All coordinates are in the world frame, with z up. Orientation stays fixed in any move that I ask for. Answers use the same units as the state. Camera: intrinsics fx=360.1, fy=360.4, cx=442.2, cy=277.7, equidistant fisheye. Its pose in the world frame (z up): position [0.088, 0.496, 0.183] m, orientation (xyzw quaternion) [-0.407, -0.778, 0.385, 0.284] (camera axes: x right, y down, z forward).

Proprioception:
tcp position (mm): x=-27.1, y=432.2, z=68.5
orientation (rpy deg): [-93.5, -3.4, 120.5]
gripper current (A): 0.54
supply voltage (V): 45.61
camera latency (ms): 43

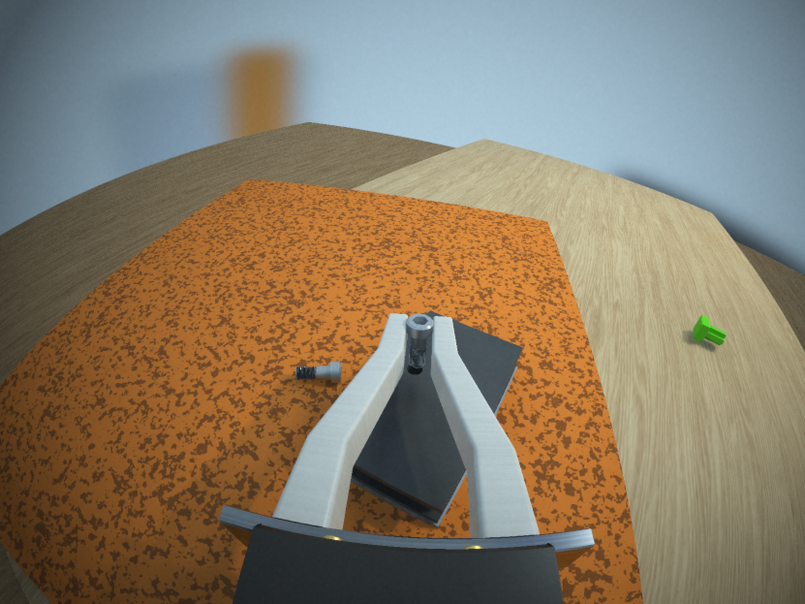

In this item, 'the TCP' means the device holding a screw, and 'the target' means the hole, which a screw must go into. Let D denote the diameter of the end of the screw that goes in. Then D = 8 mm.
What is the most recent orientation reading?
[-93.5, -3.4, 120.5]
